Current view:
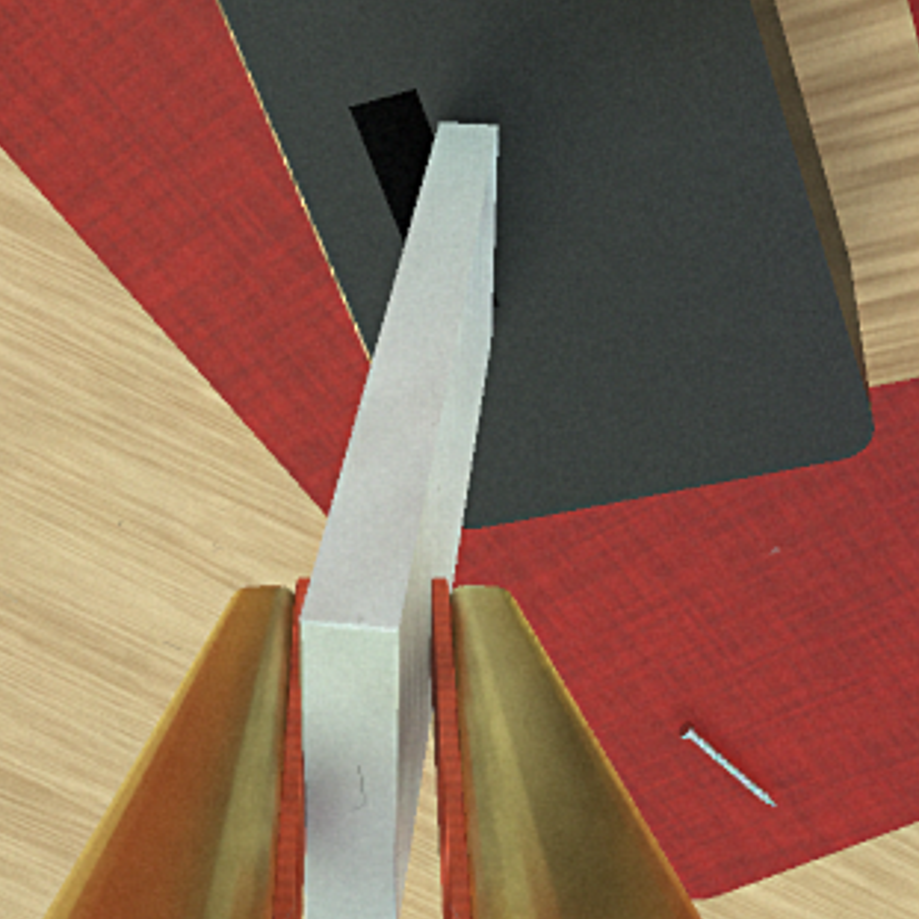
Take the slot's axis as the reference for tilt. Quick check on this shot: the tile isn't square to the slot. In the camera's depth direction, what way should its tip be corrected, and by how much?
Toward the camera, 3°

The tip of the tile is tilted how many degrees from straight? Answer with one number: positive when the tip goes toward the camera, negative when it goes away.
-3°

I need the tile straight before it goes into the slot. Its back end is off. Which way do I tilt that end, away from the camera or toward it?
Away from the camera.

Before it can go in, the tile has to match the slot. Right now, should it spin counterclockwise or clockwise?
counterclockwise

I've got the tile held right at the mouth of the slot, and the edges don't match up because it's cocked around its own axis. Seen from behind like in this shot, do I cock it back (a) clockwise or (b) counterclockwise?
b

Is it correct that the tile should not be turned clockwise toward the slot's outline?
Yes

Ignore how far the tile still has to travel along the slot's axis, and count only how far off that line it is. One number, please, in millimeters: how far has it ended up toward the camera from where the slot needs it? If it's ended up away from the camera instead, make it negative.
-1 mm

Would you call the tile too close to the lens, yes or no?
No

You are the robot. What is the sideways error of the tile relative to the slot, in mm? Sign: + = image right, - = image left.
+5 mm
